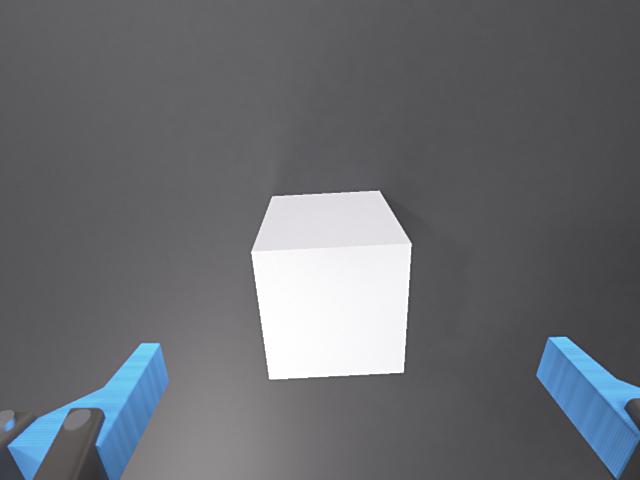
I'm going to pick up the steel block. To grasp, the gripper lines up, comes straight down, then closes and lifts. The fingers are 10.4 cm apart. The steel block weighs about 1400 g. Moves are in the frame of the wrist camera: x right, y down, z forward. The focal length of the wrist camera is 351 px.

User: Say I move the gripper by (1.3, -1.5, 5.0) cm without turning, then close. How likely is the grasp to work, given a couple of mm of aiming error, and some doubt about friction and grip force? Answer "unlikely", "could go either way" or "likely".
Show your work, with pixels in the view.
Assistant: Open fingertips: (250, 284) and (498, 280)
Their height above the table: 3.7 cm
Way in: clear.
The fingers overlap it by 2.4 cm from their tips.
Width at the pads: 5.2 cm
Once gripped, the pads press on it head-on.
Weight: about 1400 g
Center of mass: (330, 274), 0.2 cm horizontally from the middle of where it's gripped
The pads can hold that.
Answer: likely

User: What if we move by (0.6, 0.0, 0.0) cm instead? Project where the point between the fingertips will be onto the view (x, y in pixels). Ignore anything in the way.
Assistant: (374, 360)

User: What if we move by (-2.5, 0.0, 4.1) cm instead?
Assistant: (279, 324)

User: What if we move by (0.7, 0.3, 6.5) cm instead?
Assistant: (356, 319)
